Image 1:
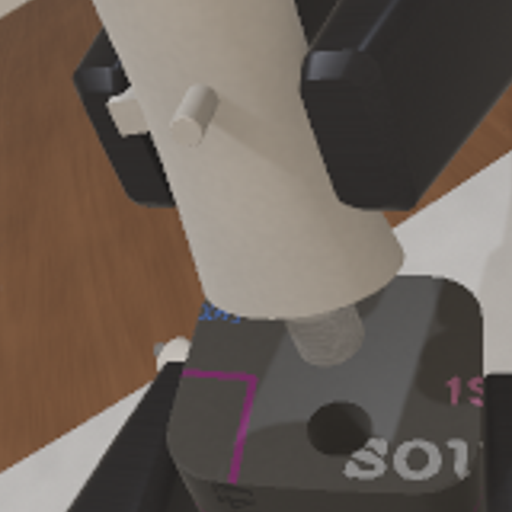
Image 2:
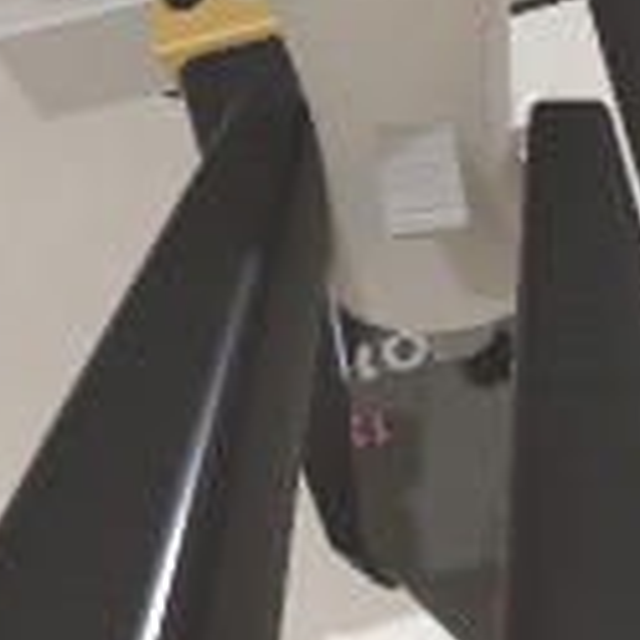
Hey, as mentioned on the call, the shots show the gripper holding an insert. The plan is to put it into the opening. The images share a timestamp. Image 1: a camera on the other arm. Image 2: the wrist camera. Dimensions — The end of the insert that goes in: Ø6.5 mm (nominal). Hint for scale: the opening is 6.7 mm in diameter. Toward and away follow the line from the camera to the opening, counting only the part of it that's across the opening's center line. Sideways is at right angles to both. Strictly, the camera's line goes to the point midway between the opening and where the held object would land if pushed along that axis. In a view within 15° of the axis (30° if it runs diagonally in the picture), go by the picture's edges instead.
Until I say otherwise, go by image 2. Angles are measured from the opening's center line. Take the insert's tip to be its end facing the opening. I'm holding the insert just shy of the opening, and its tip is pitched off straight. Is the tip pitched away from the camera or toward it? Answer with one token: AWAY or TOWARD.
AWAY

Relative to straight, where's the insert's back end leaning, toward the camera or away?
It's leaning toward the camera.

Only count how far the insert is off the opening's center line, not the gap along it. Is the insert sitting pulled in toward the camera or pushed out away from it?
Pulled in toward the camera, 2.9 mm.

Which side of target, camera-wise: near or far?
Near.

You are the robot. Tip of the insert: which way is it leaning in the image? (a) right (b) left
b
